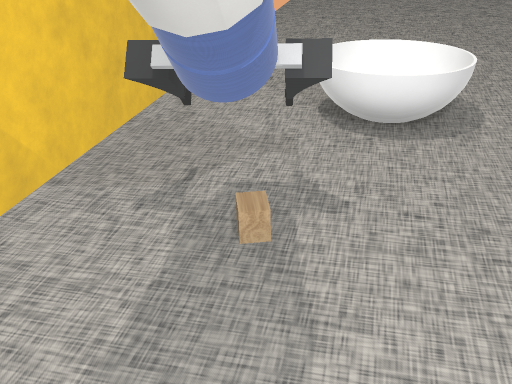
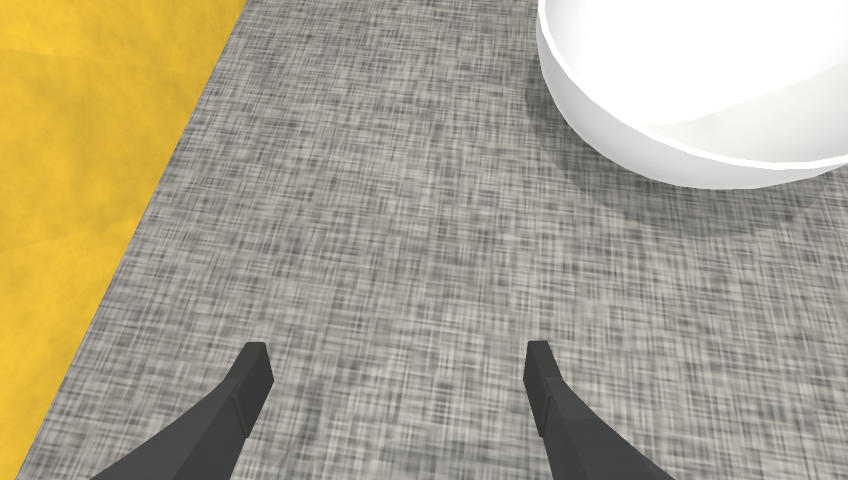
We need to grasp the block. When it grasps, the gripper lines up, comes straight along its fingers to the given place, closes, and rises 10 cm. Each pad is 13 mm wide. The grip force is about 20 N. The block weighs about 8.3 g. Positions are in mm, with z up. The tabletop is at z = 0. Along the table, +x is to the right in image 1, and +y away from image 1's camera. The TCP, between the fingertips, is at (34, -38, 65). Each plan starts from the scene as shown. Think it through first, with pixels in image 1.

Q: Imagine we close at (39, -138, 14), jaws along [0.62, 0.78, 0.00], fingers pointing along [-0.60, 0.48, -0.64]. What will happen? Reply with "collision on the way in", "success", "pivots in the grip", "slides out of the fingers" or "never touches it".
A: Open fingertips: (205, 236) and (278, 190)
Their height above the table: 14 mm
Way in: clear.
The fingers overlap it by 25 mm from their tips.
Width at the pads: 32 mm
Once gripped, the pads press on it head-on.
Weight: about 8.3 g
Center of mass: (252, 216)
The pads can hold that.
Answer: success

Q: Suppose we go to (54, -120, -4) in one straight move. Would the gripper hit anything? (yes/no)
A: Path of the gripper's tip: (238, 96) to (265, 219)
Height above the table: 65 mm to -4 mm
After 94 mm, a finger hits the table at (320, 212).
Answer: yes

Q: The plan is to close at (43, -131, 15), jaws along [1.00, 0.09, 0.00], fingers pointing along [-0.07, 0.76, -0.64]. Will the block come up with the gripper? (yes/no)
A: Open fingertips: (194, 209) and (305, 201)
Their height above the table: 15 mm
Way in: clear.
The fingers overlap it by 24 mm from their tips.
Width at the pads: 20 mm
Once gripped, the pads press on it head-on.
Weight: about 8.3 g
Center of mass: (252, 216)
The pads can hold that.
Answer: yes

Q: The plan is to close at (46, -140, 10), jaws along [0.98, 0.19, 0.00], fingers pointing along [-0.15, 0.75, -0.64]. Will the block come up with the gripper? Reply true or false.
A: Open fingertips: (198, 224) and (309, 210)
Their height above the table: 10 mm
Way in: clear.
The fingers overlap it by 22 mm from their tips.
Width at the pads: 21 mm
Once gripped, the pads press on it head-on.
Weight: about 8.3 g
Center of mass: (252, 216)
The pads can hold that.
Answer: true

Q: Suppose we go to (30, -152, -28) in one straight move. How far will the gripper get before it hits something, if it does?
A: Path of the gripper's tip: (238, 96) to (232, 273)
Height above the table: 65 mm to -28 mm
After 94 mm, a finger hits the table at (293, 214).
Answer: About 94 mm
